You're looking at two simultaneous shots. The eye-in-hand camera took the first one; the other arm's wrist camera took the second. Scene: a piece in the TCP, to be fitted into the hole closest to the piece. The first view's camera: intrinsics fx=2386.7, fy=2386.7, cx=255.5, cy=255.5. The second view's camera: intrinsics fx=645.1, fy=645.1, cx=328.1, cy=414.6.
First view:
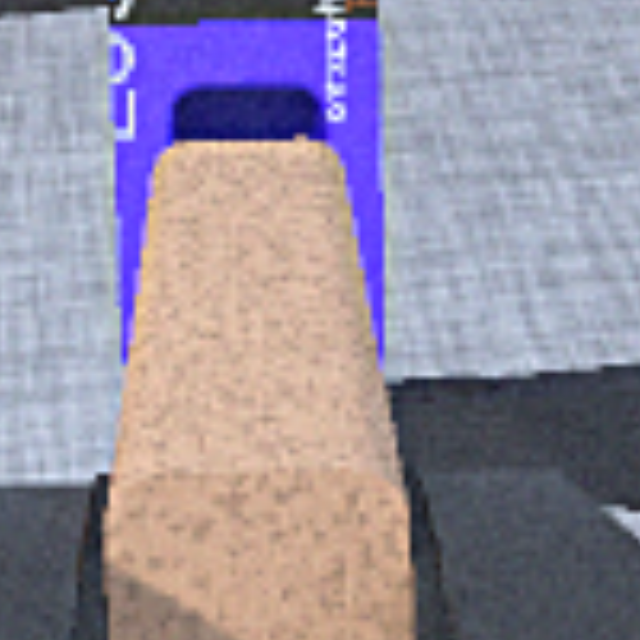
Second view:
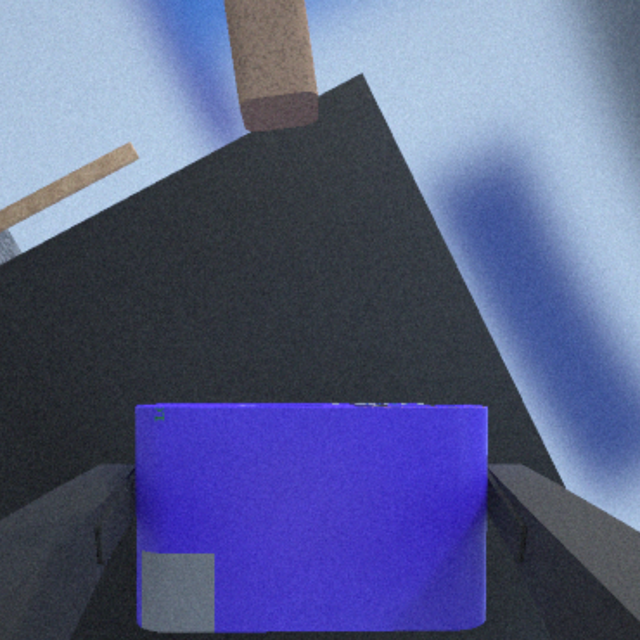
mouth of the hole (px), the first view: [248, 165]
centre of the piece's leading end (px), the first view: [249, 234]
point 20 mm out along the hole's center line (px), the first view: [249, 186]
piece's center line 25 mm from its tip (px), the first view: [252, 333]
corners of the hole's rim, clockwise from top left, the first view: [166, 89], [325, 84], [328, 241], [171, 246]
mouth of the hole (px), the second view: [280, 405]
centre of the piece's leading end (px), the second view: [280, 112]
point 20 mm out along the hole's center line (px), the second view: [280, 303]
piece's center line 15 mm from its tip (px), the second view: [268, 34]
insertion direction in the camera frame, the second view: [0.00, 1.00, 0.04]
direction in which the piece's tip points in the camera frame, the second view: [0.14, 0.99, 0.04]
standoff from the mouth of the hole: 56.6 mm
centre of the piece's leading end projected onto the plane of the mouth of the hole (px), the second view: [280, 405]
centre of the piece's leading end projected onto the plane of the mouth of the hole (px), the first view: [247, 165]

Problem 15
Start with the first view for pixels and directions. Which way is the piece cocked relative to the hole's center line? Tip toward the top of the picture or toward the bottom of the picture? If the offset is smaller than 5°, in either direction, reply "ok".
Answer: up

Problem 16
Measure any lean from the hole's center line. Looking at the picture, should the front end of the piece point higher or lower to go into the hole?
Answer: lower

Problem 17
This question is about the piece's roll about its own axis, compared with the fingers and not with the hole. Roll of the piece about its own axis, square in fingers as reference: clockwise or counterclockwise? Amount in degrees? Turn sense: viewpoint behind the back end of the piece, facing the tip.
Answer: 0°

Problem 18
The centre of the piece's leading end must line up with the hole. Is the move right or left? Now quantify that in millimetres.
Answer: 0.1 mm right
